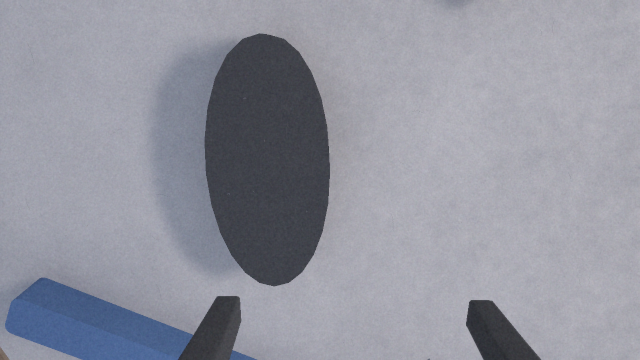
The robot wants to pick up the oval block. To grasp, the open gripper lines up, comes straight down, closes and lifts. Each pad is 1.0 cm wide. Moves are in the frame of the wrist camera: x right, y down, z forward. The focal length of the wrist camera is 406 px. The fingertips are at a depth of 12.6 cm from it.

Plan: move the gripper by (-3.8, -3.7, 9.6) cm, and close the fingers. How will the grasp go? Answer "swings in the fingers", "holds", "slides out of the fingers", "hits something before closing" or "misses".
holds

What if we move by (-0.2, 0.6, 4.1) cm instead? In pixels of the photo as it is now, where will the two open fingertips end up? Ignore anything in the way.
(256, 293) and (426, 295)

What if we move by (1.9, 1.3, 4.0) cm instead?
(305, 309) and (478, 312)

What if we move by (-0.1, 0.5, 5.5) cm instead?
(262, 281) and (420, 283)

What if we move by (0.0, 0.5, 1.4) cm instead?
(248, 309) and (452, 312)

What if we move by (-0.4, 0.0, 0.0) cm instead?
(229, 309) and (455, 313)

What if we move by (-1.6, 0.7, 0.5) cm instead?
(194, 325) and (412, 329)
